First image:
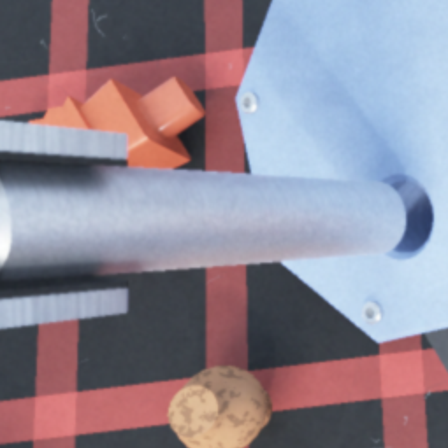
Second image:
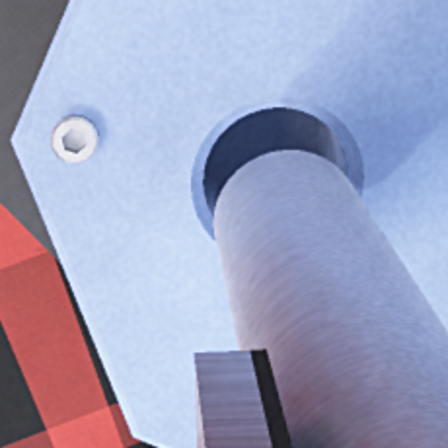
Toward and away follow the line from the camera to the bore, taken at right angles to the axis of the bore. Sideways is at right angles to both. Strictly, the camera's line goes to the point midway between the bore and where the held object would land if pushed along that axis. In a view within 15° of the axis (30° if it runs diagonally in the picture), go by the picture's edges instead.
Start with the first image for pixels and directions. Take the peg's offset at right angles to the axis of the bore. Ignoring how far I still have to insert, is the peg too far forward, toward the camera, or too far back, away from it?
It's too far forward.
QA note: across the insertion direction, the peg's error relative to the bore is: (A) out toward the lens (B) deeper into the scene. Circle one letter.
A
